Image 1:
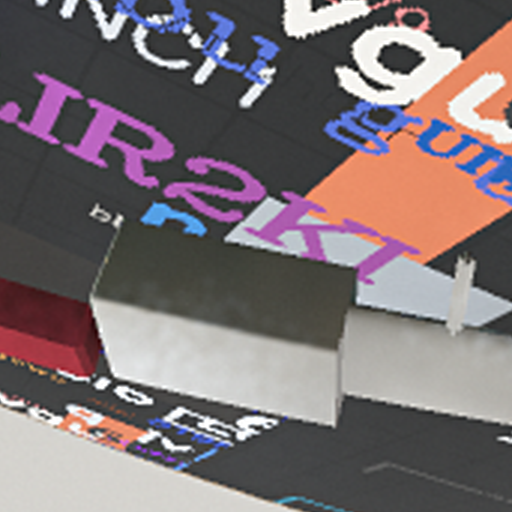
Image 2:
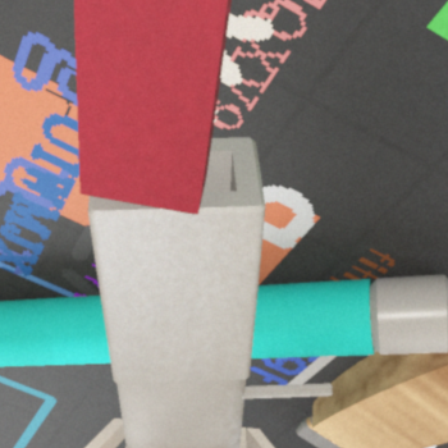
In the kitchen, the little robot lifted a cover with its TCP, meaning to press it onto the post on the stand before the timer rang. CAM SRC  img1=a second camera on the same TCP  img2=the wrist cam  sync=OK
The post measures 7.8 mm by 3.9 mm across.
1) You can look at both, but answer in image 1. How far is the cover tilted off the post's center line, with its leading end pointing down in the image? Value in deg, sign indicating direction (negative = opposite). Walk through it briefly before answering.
Leading end at (116, 299)
30 mm back along its center line: (468, 373)
If it were straight, that would be at (463, 385)
The difference has a component of 12.0 px up in the image
At about 12.09 px/mm, that's 12.0 / 12.09 = 1.0 mm
Its back end leans asin(1.0 / 30) = 2° that way, so its leading end points down in the image
So: 2
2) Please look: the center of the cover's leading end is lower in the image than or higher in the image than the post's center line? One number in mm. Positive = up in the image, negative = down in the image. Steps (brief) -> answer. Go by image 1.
Leading end at (116, 299), post at (94, 344)
Gap along the axis ≈ 1.0 mm
Pushed straight on, it lands at (104, 296)
Its miss has a component of 49.4 px up in the image
Scale that way ≈ 12.1 px/mm
Offset = 49.4 / 12.1 = 4.1 mm
So: 4.1
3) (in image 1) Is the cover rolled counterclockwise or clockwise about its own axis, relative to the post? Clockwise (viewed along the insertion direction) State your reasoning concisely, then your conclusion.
Across its leading end, its midline runs from (99, 340) to (131, 259)
Matched to the post, that would run from (101, 345) to (130, 254)
So it's rolled about 11° clockwise
So: Clockwise
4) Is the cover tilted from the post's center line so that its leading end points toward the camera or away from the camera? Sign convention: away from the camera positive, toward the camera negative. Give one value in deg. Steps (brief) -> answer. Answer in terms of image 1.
If it were straight, the cover would be seen about 78° from end-on
It's seen about 72° from end-on
Its back end leans 78 - 72 = 6° toward the camera, so its leading end points away from the camera
So: 6
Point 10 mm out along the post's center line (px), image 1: (207, 375)
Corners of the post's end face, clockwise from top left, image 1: (93, 314), (103, 343), (94, 372), (83, 345)
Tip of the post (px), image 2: (144, 191)
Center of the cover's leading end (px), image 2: (175, 172)
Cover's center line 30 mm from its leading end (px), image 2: (182, 404)
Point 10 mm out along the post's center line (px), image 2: (138, 290)
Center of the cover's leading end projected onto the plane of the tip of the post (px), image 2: (176, 160)
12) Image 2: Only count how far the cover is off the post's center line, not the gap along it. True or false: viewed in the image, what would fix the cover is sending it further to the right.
False
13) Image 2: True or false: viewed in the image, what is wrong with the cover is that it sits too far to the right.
True
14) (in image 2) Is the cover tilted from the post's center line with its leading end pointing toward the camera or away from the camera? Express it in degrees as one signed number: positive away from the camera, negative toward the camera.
1
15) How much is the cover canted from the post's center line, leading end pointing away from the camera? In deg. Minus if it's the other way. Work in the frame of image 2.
1
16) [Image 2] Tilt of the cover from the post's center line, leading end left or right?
Left
